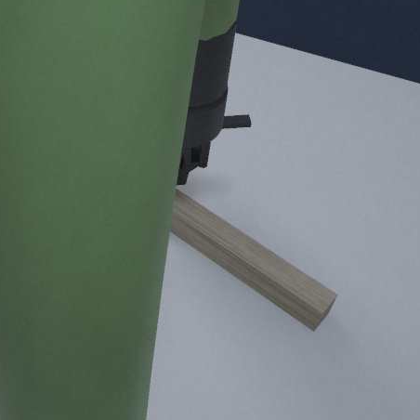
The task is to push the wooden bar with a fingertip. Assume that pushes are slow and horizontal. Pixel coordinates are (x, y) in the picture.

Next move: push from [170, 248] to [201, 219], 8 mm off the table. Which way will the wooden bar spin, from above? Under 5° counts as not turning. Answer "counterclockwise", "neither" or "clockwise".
clockwise
